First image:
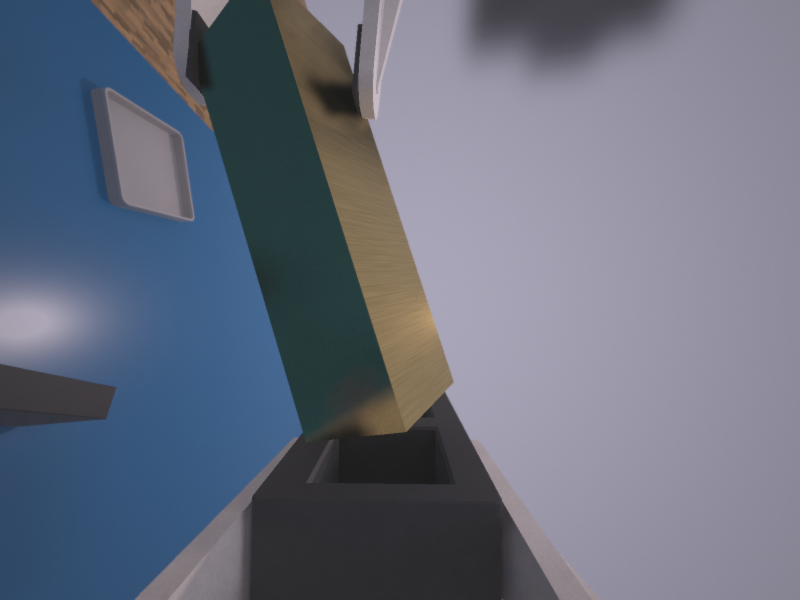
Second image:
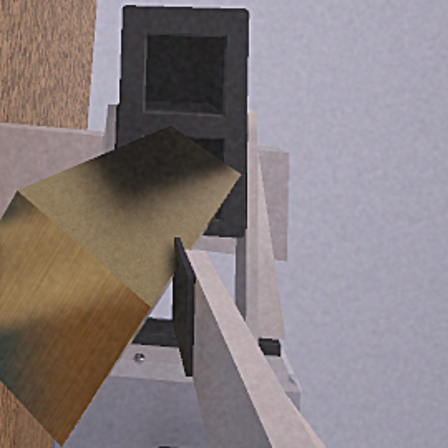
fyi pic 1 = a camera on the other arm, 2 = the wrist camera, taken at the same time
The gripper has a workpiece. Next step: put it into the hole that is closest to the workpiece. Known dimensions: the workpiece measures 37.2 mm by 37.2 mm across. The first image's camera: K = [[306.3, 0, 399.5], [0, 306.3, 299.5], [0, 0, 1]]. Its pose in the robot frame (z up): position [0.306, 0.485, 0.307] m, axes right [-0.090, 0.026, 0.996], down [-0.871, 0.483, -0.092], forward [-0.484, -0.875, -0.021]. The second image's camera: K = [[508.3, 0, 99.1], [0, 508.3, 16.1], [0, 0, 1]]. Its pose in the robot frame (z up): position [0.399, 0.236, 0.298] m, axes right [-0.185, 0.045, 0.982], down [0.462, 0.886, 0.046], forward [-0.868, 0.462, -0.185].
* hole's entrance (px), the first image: (384, 449)
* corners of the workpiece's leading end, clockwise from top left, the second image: (170, 125), (241, 174), (197, 242), (131, 190)
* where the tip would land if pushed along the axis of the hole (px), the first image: (384, 448)
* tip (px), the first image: (385, 410)
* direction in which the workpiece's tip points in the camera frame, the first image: [0.31, 0.95, -0.06]
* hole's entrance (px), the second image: (182, 177)
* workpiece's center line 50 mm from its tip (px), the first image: (340, 268)
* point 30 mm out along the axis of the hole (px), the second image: (187, 196)

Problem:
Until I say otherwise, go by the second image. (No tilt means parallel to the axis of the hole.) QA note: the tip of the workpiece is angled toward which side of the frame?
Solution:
Right

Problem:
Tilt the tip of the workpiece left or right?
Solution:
Left
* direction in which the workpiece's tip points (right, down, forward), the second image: [0.39, 0.09, 0.92]
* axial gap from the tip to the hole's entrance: 12.5 mm

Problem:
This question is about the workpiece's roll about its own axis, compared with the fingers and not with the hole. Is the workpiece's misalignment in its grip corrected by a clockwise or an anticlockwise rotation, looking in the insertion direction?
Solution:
Anticlockwise

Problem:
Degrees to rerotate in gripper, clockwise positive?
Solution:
-30°
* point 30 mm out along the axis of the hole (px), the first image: (385, 357)
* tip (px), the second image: (184, 182)
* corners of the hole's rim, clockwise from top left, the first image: (339, 426), (435, 427), (451, 482), (310, 480)

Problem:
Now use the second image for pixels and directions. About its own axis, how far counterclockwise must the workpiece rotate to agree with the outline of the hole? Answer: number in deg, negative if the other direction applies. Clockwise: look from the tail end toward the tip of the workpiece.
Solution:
29

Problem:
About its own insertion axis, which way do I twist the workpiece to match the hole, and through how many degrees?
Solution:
Counterclockwise, through 29 degrees.
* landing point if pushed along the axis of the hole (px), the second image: (181, 175)
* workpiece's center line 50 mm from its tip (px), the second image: (151, 211)

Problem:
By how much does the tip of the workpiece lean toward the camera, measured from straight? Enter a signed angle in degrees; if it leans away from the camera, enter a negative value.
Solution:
-8°

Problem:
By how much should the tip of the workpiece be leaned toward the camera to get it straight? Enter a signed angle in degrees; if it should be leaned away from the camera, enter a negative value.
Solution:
8°

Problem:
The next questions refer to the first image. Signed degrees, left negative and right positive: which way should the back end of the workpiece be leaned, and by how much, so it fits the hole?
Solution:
+18°
